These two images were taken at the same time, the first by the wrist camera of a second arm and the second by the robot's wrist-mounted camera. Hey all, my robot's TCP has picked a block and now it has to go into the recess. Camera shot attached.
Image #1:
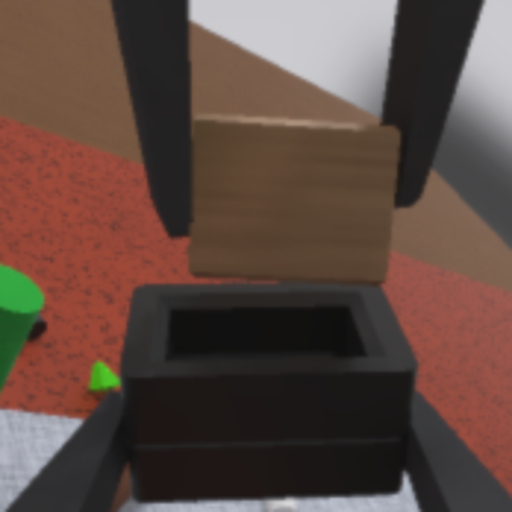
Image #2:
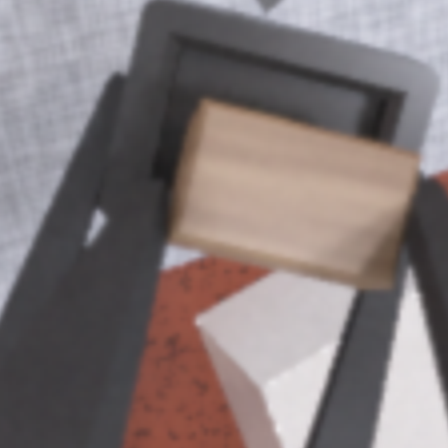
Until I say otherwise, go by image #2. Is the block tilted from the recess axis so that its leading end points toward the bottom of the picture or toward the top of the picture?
down

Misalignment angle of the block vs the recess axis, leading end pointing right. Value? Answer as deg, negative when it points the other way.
-8

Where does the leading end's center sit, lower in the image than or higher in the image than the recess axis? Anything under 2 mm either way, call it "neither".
lower

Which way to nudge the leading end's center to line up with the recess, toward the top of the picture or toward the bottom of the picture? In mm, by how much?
up, 7 mm

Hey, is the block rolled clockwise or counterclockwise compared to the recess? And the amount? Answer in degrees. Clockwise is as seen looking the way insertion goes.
0°

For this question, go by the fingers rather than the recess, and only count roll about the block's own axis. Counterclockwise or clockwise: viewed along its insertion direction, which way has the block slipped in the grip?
It has slipped clockwise in the grip.

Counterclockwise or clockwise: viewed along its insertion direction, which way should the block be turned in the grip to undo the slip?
It should be turned counterclockwise in the grip.

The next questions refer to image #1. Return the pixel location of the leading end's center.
[282, 277]

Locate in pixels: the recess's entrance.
[263, 323]

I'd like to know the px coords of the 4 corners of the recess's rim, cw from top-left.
[168, 298], [349, 295], [371, 351], [163, 355]

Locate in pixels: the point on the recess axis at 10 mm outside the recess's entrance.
[264, 265]

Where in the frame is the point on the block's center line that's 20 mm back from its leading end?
[290, 135]

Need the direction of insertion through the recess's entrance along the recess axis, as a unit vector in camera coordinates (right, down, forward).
[-0.01, 0.84, 0.54]

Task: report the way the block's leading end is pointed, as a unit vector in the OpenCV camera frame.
[-0.05, 0.96, 0.26]

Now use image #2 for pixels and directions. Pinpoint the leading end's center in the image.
[272, 207]

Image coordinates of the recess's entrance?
[267, 144]

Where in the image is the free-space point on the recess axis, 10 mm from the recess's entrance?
[269, 156]

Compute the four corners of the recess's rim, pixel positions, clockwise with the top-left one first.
[179, 48], [390, 102], [352, 237], [146, 187]

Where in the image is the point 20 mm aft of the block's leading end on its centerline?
[298, 195]

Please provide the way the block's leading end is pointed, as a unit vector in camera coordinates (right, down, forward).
[-0.16, 0.04, 0.99]

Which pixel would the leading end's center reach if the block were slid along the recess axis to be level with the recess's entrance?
[270, 192]

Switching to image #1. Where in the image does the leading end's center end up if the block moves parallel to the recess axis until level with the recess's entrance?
[280, 341]

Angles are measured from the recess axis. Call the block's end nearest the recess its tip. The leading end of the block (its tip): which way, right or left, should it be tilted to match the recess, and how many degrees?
Right, 2°

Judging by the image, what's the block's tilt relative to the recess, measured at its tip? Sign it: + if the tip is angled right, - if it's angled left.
-2°
